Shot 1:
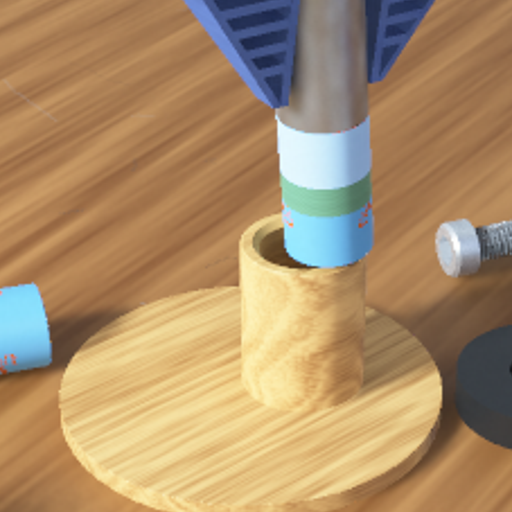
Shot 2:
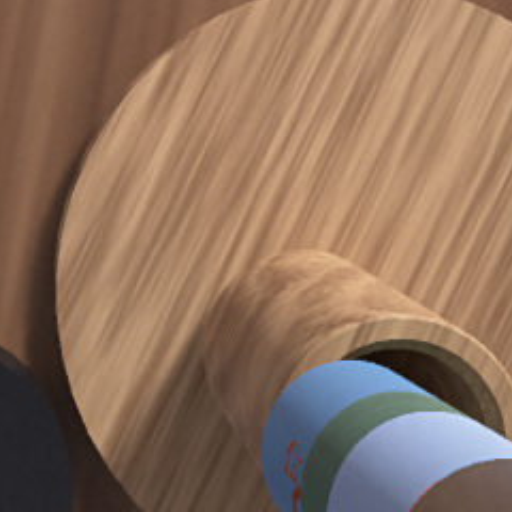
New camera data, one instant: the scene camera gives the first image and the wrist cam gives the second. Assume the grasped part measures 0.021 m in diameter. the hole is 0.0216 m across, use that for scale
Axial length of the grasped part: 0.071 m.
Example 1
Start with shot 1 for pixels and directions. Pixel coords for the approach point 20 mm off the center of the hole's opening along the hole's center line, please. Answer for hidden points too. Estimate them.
(304, 168)

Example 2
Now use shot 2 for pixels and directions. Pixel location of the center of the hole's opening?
(401, 445)

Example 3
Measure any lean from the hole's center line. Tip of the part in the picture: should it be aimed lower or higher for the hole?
higher

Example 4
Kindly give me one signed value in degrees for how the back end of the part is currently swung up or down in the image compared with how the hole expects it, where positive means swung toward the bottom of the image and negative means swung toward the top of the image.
-3.3°

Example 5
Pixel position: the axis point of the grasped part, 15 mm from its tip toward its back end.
(403, 498)

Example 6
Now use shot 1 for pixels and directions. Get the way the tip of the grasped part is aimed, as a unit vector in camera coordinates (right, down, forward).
[-0.02, 0.82, 0.57]

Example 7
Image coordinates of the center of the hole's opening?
(304, 242)

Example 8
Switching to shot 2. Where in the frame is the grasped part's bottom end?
(349, 452)

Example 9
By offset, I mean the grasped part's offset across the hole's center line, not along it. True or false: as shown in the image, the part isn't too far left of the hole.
False

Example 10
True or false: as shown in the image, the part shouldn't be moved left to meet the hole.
True

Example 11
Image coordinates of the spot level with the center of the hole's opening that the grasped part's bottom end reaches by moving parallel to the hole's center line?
(347, 449)

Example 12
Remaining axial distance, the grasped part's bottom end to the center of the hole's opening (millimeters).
0.8 mm

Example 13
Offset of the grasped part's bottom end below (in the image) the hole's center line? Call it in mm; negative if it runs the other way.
+0.4

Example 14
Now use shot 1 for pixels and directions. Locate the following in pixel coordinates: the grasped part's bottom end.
(329, 243)

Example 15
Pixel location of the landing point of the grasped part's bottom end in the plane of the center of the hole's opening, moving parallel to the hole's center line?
(329, 246)

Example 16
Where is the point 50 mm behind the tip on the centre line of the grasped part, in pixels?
(320, 57)
